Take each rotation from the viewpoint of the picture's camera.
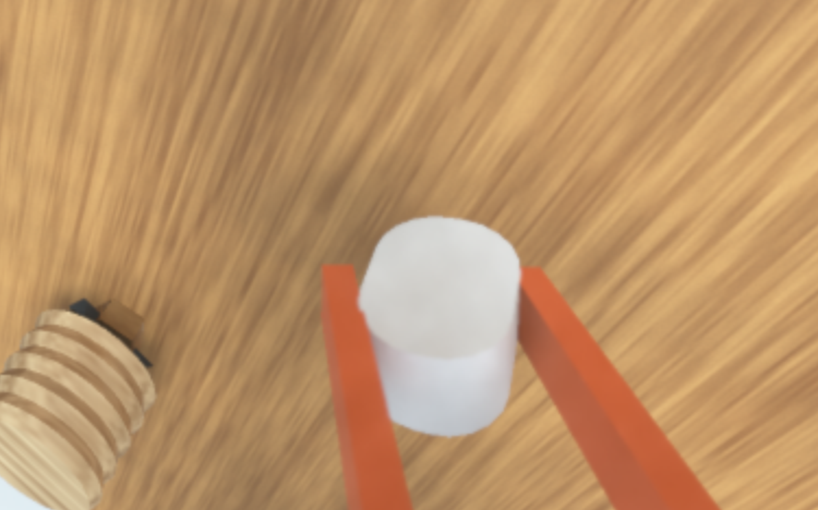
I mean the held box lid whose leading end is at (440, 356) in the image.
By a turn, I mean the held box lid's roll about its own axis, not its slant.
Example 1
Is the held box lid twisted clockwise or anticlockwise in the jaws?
Clockwise
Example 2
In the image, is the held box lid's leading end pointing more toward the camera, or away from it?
Away
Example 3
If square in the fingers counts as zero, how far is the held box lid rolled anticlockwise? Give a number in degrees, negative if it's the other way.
-21
